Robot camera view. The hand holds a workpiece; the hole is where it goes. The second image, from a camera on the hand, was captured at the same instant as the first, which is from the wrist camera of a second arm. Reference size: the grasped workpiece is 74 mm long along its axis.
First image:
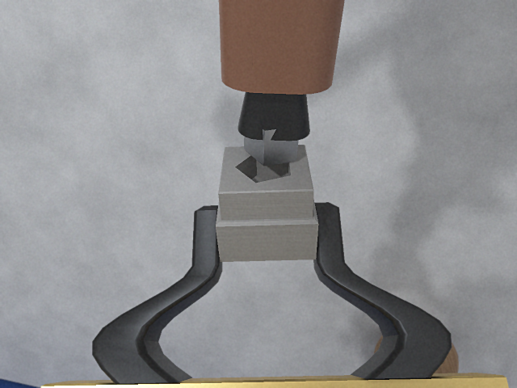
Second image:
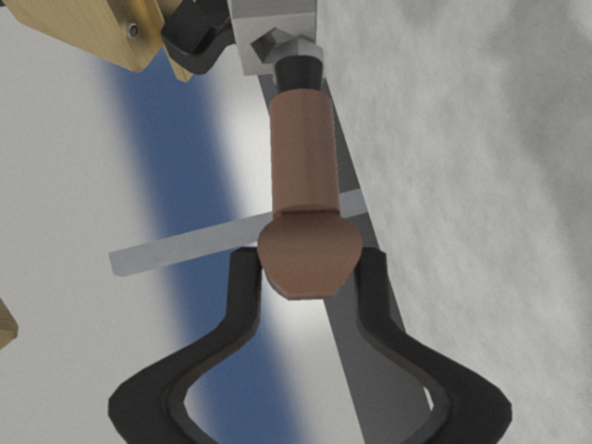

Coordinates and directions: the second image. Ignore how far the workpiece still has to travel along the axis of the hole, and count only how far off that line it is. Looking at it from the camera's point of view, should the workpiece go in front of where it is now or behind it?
front

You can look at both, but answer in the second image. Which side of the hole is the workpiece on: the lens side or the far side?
the far side

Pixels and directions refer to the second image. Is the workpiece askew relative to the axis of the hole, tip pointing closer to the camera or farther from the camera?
Closer

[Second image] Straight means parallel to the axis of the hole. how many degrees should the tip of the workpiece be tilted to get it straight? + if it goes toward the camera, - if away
-3°

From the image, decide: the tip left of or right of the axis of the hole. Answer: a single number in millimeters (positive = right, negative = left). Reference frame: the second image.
6.1

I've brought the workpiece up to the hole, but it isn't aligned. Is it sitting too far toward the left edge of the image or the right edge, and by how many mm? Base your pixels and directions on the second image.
The right edge, 6.1 mm

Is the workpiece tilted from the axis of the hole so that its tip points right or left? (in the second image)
Right
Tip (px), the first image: [272, 151]
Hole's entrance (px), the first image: [265, 166]
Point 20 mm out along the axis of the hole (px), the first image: [263, 96]
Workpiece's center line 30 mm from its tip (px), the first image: [278, 44]
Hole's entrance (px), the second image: [276, 47]
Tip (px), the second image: [297, 53]
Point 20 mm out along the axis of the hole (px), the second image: [281, 103]
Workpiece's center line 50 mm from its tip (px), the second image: [305, 208]
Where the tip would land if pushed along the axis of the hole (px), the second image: [297, 51]
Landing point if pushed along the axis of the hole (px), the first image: [272, 154]
